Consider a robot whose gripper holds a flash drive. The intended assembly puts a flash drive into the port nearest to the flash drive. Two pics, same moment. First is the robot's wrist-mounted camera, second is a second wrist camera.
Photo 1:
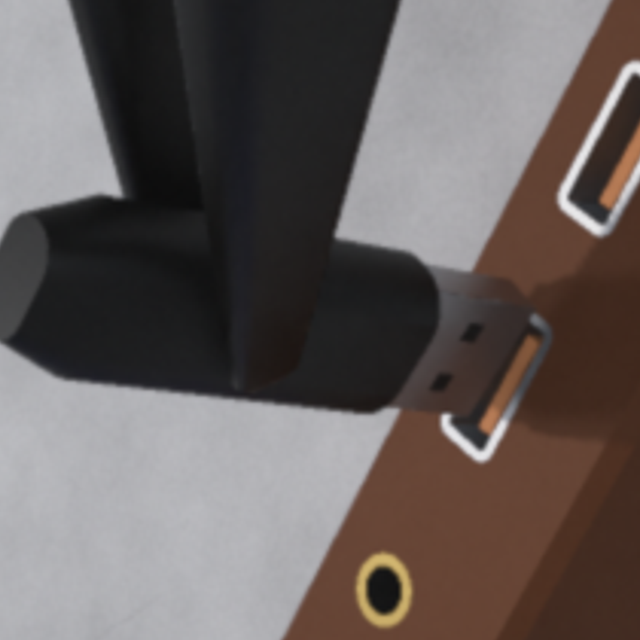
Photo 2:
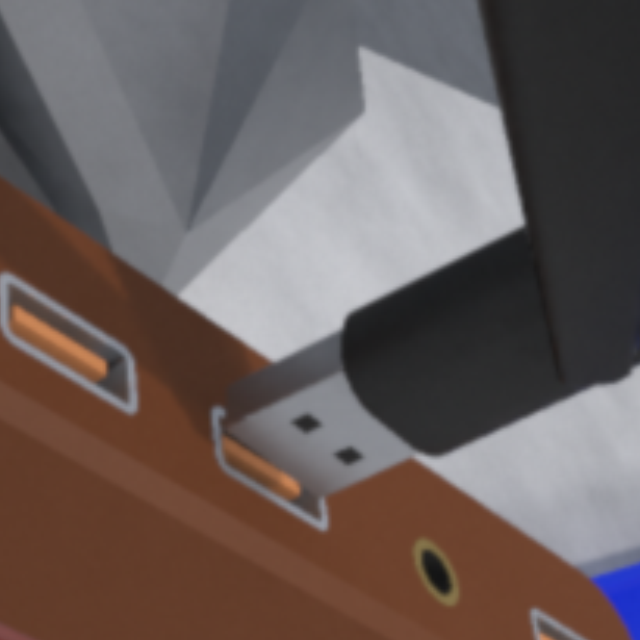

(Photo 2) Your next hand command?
Swing the flash drive's tail end 4 degrees up in the image and 4 degrees farther from the camera, pivoting on its leading end. Twist it 5 degrees counterclockwise, as seen from its tail end. Move the flash drive 1.7 mm down in the image and 2.3 mm farther from the camera. Then push it straight in.

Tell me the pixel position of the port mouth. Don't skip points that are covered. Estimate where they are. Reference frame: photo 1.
[495, 379]

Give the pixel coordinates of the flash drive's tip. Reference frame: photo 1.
[489, 348]

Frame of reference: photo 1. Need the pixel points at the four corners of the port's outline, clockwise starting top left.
[509, 304], [547, 334], [482, 454], [446, 422]

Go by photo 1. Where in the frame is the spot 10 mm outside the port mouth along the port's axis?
[420, 375]

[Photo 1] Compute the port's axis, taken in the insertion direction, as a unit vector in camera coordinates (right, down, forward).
[0.71, 0.05, 0.70]

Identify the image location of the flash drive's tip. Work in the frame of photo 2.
[272, 444]

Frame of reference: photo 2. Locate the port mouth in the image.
[270, 469]

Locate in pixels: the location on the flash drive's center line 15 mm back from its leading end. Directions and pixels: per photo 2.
[423, 372]

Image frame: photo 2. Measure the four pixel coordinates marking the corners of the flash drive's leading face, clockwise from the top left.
[224, 385], [320, 457], [319, 501], [221, 429]

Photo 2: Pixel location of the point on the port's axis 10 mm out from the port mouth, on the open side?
[367, 413]

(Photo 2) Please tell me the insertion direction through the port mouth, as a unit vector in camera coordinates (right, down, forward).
[-0.83, 0.47, 0.30]

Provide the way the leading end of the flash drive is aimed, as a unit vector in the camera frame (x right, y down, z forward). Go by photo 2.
[-0.85, 0.40, 0.36]

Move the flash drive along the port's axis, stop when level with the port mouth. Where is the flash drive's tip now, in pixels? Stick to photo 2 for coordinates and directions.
[248, 458]

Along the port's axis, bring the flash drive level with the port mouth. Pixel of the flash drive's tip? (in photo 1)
[508, 350]
